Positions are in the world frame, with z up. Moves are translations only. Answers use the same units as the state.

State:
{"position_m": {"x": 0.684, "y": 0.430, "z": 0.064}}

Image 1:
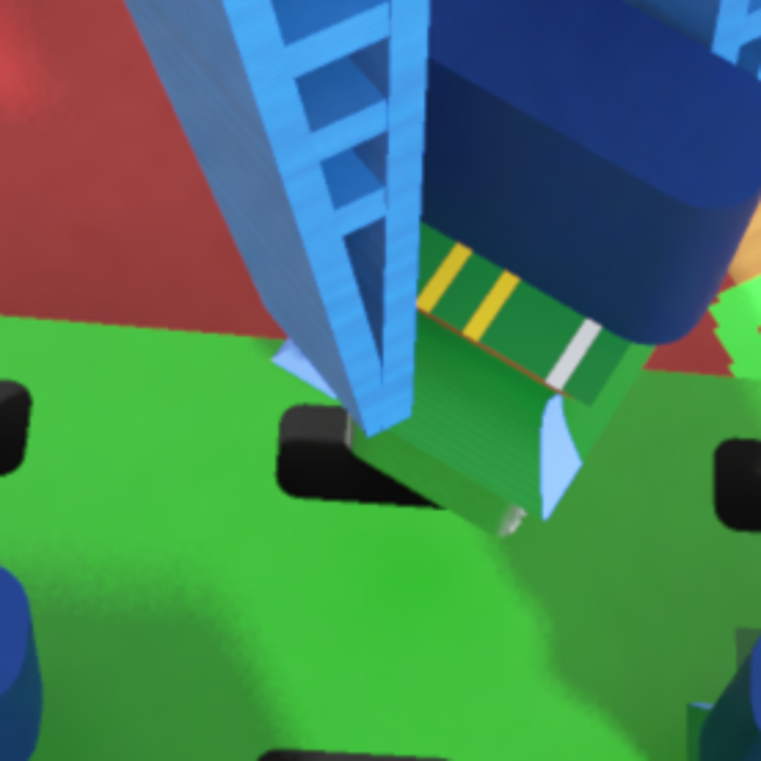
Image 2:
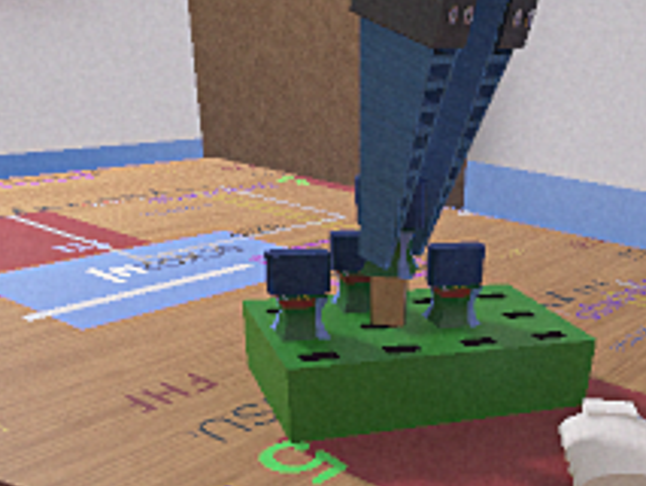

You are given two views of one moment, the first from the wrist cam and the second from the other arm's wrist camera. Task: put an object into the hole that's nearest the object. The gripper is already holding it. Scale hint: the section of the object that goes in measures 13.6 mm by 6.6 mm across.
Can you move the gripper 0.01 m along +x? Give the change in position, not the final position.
{"x": 0.010, "y": 0.000, "z": 0.000}
